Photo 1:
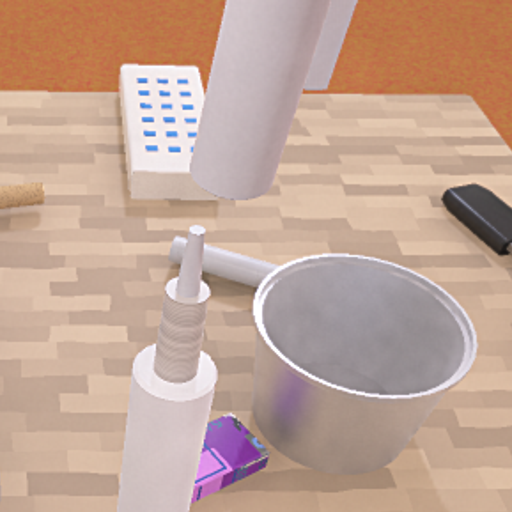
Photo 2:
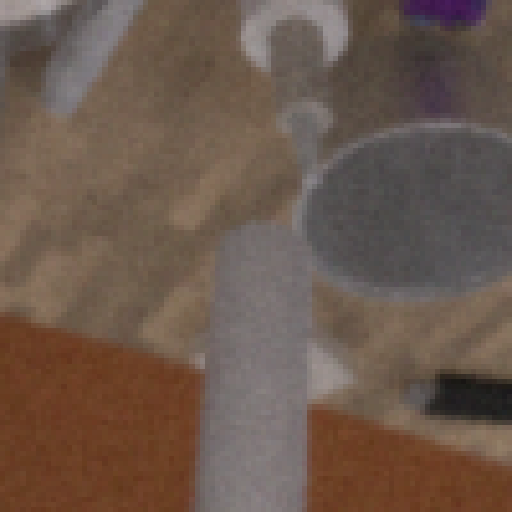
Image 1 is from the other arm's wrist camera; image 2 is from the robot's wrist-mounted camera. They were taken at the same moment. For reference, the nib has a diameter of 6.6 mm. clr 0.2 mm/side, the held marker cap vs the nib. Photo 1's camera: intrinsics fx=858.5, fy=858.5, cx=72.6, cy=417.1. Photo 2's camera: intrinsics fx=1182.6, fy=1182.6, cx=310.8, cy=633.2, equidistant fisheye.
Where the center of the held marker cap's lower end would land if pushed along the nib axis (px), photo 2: (258, 171)
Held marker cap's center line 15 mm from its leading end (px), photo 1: (264, 49)
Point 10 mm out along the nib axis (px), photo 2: (319, 252)
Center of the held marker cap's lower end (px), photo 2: (264, 252)
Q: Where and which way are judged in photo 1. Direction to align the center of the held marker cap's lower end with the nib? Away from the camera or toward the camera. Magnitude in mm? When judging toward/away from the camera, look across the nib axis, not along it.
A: Away, 5.1 mm
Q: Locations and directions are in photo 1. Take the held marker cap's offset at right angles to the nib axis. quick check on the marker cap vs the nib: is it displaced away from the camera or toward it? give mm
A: toward the camera, 5.1 mm
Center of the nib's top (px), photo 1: (197, 229)
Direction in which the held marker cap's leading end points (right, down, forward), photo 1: [-0.08, 0.61, 0.79]
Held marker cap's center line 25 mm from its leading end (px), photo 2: (251, 470)
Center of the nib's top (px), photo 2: (311, 181)
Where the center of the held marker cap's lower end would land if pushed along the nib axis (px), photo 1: (215, 256)
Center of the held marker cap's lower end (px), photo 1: (230, 175)
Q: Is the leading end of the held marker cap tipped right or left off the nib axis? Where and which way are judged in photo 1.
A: Left
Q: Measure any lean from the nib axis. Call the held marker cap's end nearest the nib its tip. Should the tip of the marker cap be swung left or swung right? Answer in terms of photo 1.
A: It should be swung right.
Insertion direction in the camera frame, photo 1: [-0.03, 0.68, 0.73]
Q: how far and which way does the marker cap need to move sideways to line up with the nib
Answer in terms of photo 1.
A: 2.8 mm left
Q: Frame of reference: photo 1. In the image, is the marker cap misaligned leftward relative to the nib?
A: No
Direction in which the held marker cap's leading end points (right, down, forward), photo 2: [0.03, -0.92, 0.39]
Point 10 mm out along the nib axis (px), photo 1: (208, 158)
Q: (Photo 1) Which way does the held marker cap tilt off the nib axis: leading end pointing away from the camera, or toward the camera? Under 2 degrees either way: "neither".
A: Away
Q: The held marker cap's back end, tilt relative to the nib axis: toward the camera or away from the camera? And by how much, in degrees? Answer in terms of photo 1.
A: Toward, 5 degrees
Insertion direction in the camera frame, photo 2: [-0.08, -0.92, 0.38]
